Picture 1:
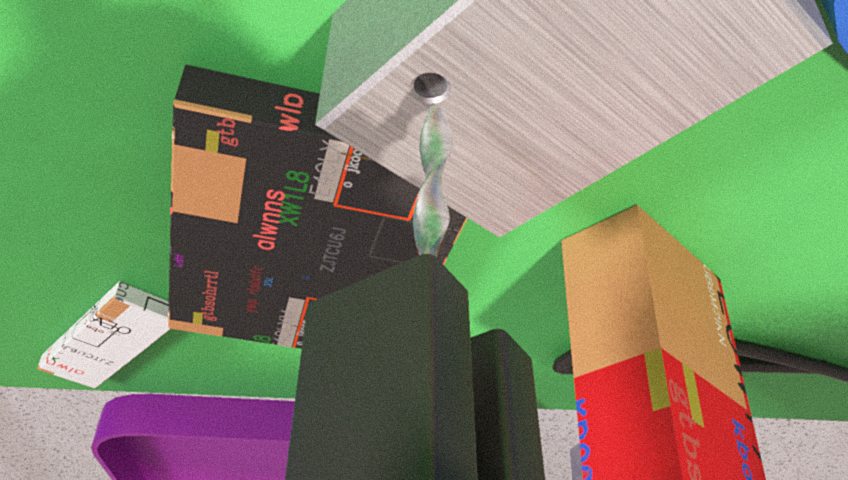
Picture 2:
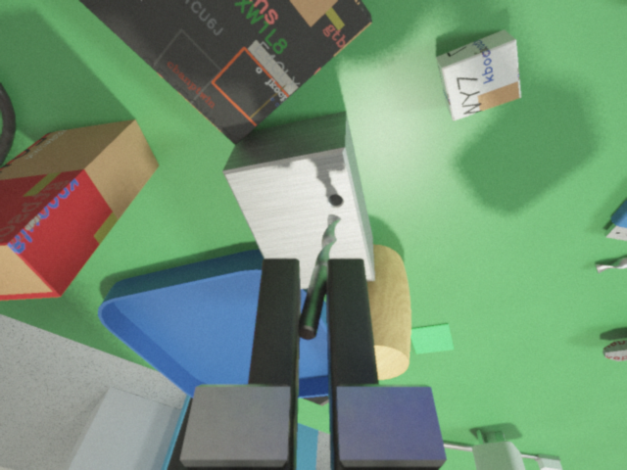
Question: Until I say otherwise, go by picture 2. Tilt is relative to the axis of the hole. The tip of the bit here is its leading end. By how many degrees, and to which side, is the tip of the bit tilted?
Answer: 6° to the right
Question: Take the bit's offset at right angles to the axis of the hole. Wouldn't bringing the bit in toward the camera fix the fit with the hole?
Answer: Yes
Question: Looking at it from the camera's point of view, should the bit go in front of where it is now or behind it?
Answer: front
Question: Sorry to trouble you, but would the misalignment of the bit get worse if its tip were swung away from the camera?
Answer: Yes
